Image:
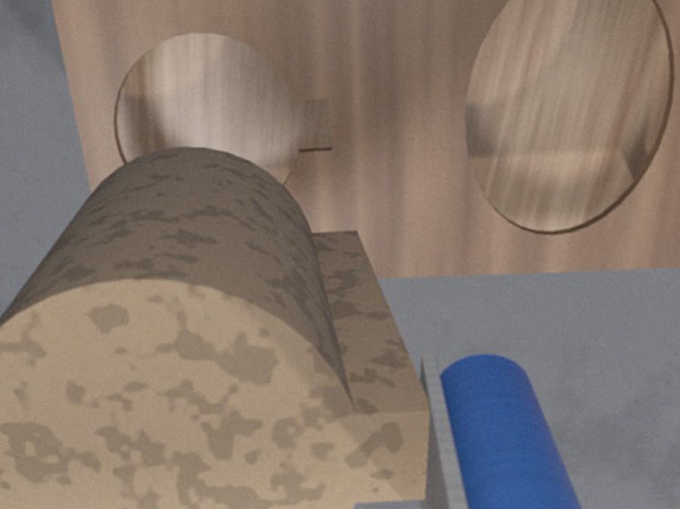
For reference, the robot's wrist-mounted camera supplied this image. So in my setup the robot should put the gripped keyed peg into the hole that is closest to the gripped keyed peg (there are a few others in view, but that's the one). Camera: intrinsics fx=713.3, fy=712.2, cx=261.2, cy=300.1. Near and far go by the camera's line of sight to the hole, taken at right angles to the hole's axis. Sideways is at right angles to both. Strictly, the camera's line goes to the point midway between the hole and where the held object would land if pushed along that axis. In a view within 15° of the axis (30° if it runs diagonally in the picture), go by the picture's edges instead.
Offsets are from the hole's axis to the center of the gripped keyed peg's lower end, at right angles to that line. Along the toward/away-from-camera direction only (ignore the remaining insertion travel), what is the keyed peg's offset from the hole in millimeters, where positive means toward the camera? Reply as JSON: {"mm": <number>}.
{"mm": -6}
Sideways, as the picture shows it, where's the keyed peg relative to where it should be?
Too far right
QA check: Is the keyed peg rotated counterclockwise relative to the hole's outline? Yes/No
No
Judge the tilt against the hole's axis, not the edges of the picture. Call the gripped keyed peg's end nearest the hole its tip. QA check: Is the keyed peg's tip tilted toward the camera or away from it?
The tip is tilted 5.9° away from the camera.
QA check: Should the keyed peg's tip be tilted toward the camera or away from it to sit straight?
The tip should be tilted 5.9° toward the camera.
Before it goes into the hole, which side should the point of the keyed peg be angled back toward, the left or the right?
It should be angled back toward the right.
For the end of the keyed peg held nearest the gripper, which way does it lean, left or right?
right
